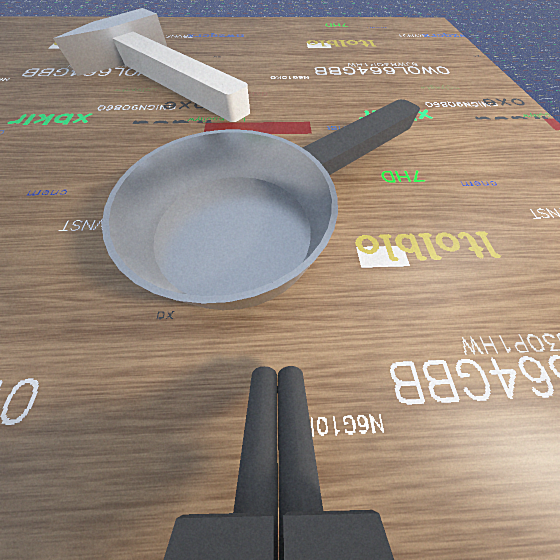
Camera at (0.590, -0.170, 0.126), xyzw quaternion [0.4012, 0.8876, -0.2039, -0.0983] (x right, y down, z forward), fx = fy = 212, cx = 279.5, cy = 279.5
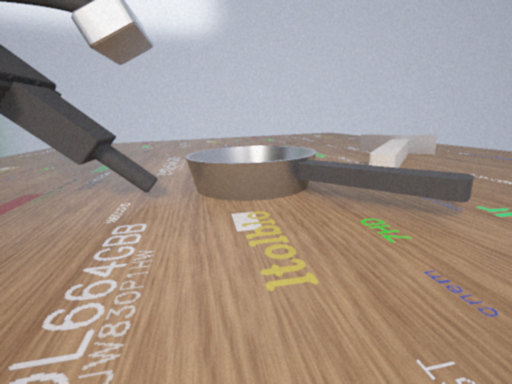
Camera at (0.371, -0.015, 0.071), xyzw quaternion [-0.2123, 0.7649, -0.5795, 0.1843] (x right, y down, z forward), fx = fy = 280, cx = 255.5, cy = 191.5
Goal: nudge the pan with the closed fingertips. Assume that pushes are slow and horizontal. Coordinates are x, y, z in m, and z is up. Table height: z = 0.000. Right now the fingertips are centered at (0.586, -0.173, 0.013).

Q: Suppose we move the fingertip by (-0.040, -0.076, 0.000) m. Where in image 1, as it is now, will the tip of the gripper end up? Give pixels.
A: (231, 239)

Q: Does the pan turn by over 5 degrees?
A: Yes.
